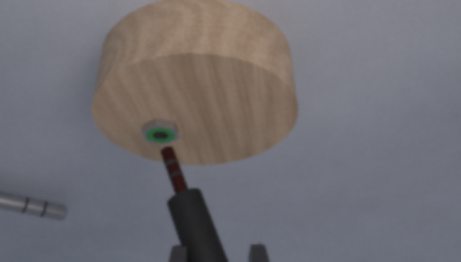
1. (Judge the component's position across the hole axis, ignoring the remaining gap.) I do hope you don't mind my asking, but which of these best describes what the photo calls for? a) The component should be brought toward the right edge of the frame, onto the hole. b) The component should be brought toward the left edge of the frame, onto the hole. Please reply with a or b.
b

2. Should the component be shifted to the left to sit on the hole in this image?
Yes

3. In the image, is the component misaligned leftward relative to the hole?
No

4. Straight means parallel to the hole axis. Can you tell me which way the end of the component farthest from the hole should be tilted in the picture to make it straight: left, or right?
Left

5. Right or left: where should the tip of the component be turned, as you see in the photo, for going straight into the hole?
right

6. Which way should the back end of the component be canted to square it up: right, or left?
It should be canted left.
